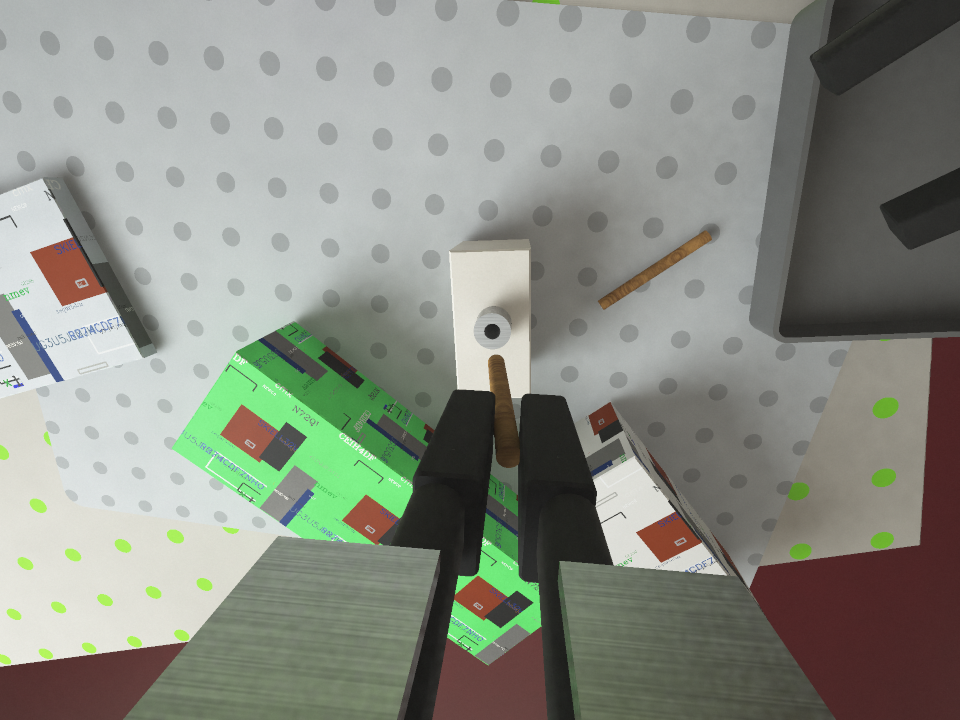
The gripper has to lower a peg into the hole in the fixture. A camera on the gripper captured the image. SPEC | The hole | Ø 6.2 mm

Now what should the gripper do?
Tilt the peg's rear end 6 degrees left, pivoting on its tip. Shift the peg 3 mm left and 2 mm toward the camera. Then slide it straight in.
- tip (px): (496, 362)
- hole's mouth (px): (492, 331)
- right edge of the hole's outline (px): (500, 332)
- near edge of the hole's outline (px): (493, 323)
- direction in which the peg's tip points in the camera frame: [-0.01, -0.34, 0.94]
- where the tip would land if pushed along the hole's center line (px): (499, 338)
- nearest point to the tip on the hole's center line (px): (487, 353)
